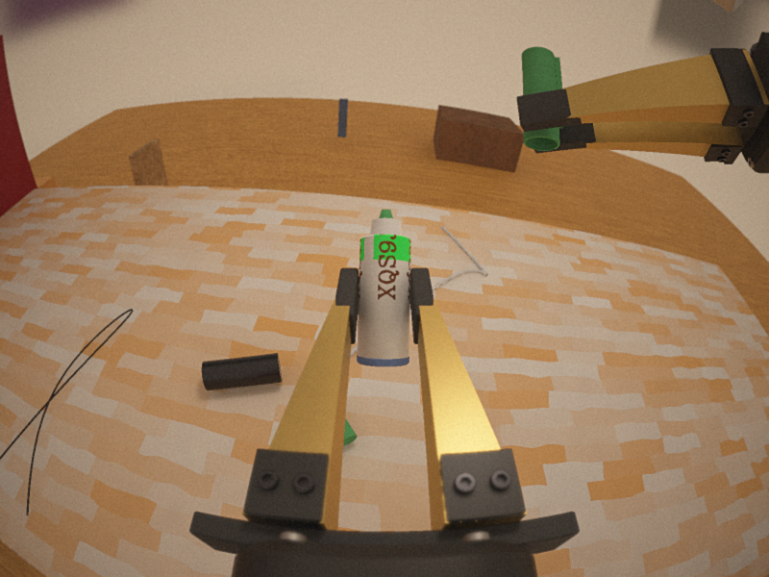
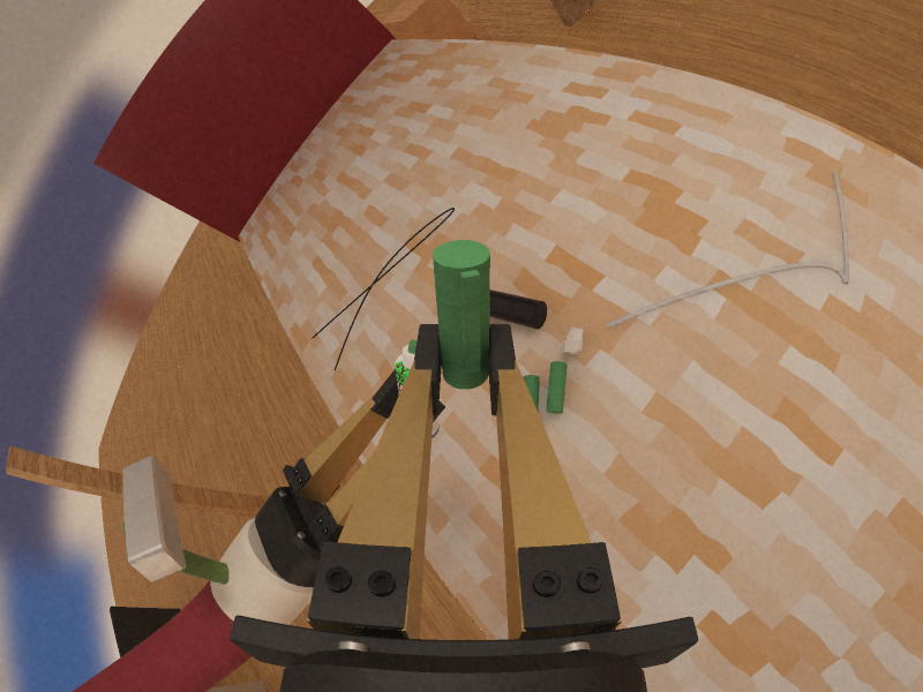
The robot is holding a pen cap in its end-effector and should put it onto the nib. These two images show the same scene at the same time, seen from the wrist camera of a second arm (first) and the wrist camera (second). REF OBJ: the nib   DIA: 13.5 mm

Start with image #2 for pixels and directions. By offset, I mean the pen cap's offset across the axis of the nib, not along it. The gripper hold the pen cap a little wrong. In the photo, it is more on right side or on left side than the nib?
Right side
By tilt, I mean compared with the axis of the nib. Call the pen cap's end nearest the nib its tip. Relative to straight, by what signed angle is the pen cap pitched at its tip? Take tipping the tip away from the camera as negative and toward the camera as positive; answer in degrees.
-7°
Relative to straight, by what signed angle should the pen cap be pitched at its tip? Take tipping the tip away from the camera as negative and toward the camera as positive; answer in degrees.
+7°
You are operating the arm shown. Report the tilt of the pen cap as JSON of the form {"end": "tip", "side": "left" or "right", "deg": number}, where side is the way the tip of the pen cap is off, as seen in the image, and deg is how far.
{"end": "tip", "side": "right", "deg": 2}
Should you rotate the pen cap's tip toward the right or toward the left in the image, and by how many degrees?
Toward the left, 2°
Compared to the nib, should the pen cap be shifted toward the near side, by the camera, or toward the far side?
Toward the far side, 64.9 mm.
